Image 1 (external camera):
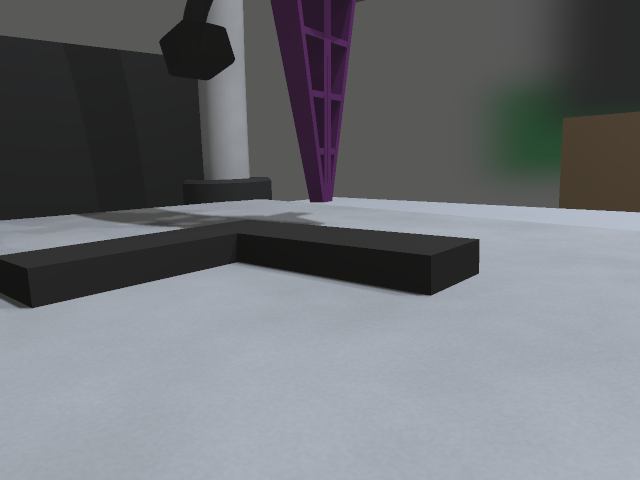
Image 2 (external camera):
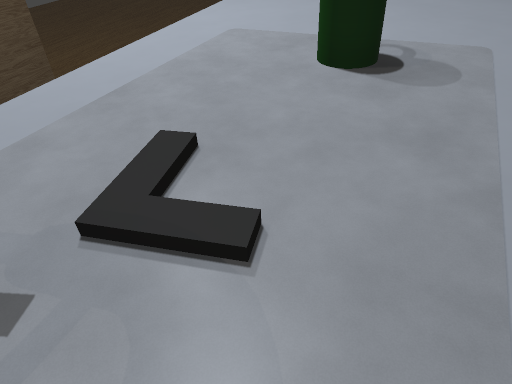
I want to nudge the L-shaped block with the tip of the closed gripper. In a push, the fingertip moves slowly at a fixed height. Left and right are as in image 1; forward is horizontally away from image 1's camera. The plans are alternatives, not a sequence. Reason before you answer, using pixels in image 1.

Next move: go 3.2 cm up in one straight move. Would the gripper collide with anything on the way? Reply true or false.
Path of the gripper's tip: (321, 201) to (319, 143)
Height above the table: 1.3 cm to 4.4 cm
Nothing is in the way.
Answer: false

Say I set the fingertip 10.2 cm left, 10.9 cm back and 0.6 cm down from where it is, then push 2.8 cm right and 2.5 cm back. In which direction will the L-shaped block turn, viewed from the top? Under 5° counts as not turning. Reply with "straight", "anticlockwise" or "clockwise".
Center of mass: (244, 252)
Path: (19, 257) to (63, 271)
Looking along the push, its line passes 5.2 cm right of the center of mass.
Pushing on the right turns it counterclockwise.
Answer: anticlockwise

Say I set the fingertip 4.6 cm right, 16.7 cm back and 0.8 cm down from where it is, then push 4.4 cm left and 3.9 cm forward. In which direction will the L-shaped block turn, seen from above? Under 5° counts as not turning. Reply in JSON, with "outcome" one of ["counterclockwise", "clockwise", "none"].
Center of mass: (244, 252)
Path: (535, 296) to (330, 264)
Looking along the push, its line passes 0.2 cm right of the center of mass.
That leaves almost no lever to turn it.
Answer: {"outcome": "none"}

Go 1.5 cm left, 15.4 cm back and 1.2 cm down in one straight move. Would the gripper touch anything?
Path of the gripper's tip: (321, 201) to (261, 305)
Height above the table: 1.3 cm to 0.0 cm
After 7.1 cm, a finger hits the L-shaped block at (288, 223).
Answer: Yes

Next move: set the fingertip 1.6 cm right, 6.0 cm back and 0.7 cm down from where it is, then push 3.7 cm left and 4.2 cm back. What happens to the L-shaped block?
Center of mass: (244, 252)
Path: (359, 228) to (263, 248)
Looking along the push, its line passes 0.2 cm left of the center of mass.
That leaves almost no lever to turn it.
Answer: It slides along with almost no turn.

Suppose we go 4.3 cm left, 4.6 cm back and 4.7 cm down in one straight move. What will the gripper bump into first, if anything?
Path of the gripper's tip: (321, 201) to (235, 310)
Height above the table: 1.3 cm to -3.4 cm
After 2.2 cm, a finger hits the table at (298, 227).
Answer: The table
